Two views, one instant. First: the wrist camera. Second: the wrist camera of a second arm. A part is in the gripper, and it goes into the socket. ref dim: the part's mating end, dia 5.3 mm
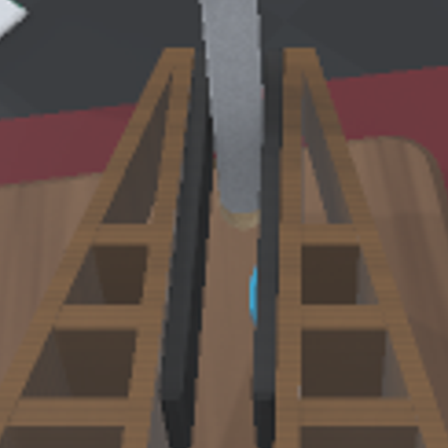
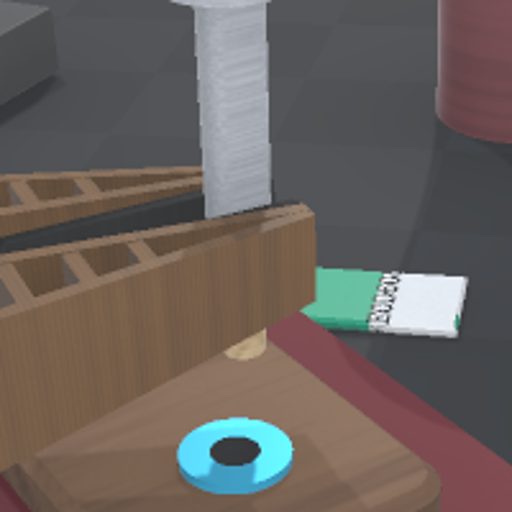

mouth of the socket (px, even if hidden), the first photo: [311, 291]
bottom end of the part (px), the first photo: [244, 206]
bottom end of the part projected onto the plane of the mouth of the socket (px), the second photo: [246, 410]
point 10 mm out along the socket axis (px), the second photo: [231, 378]
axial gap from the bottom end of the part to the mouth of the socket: 8.8 mm
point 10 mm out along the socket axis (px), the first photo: [311, 243]
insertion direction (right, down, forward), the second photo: [0.06, 0.80, 0.60]
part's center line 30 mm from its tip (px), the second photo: [233, 103]
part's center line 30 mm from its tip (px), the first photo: [230, 22]
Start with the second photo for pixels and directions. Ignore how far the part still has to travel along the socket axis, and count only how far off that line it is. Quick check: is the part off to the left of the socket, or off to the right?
It's off to the right.
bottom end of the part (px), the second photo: [243, 348]
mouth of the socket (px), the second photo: [235, 451]
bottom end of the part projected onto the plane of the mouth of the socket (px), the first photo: [247, 249]
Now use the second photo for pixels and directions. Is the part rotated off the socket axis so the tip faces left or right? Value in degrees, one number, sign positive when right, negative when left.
0
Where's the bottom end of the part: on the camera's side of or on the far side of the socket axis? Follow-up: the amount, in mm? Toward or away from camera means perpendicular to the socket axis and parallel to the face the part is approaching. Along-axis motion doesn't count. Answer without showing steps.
far side, 8.4 mm
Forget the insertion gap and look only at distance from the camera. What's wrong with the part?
Too far from the camera.
